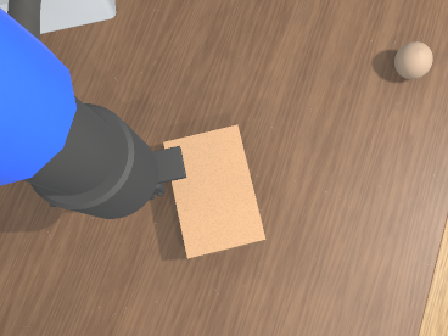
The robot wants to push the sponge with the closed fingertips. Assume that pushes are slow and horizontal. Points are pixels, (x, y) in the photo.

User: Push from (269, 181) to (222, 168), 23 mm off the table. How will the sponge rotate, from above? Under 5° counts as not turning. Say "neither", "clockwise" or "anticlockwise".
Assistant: anticlockwise

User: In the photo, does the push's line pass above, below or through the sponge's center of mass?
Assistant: Above it

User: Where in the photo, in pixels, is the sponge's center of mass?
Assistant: (215, 192)
